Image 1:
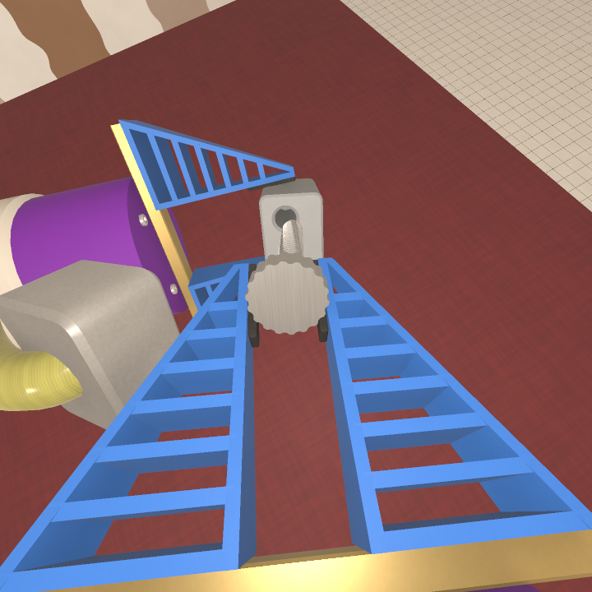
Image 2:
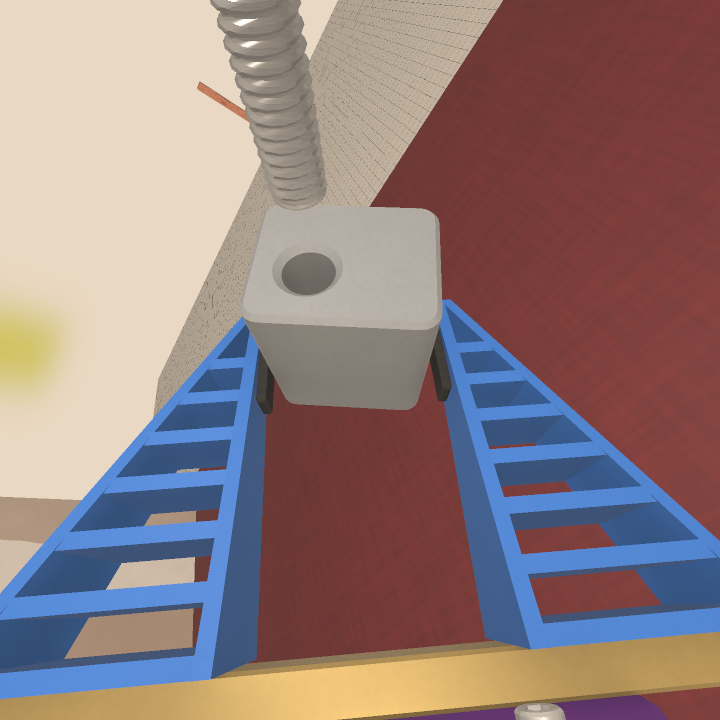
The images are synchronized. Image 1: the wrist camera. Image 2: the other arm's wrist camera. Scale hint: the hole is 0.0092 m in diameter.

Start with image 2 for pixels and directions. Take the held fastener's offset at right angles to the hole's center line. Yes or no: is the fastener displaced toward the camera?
No

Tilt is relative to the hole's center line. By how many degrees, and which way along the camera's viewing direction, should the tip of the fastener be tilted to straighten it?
2° toward the camera

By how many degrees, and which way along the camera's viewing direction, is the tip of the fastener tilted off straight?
2° away from the camera

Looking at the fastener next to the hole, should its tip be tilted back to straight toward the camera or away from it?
Its tip should be tilted back toward the camera.

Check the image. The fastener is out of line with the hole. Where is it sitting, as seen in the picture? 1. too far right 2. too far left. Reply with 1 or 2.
1

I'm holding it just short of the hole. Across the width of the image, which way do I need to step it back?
To the left.
